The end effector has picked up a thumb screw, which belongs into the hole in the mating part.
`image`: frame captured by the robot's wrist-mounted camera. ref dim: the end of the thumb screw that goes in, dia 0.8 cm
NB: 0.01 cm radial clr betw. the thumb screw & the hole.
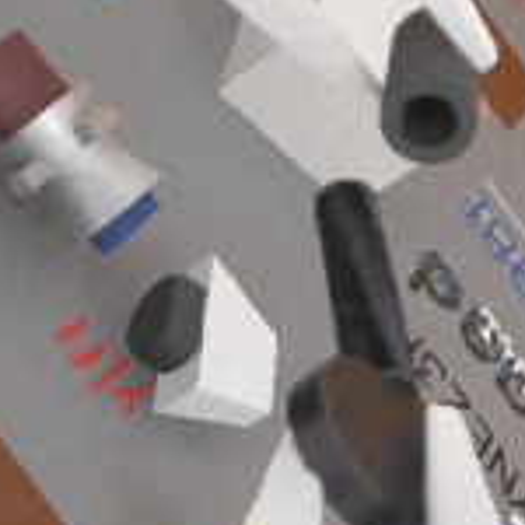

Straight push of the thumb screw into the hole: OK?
Not yet. Tilt the thumb screw's rear end 14° left and 11° to the near side, pivoting on its leading end. Shift the thumb screw 9.1 mm right. Then guide it straight in.
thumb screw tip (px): [345, 201]
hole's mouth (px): [428, 121]
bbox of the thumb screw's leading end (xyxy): [314, 176, 376, 224]
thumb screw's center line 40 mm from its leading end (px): [395, 452]
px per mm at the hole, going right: 7.4
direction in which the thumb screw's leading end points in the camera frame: [-0.15, -0.61, 0.78]
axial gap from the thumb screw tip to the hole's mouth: 25.3 mm
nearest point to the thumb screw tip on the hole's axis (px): [419, 211]
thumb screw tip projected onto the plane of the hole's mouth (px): [361, 112]
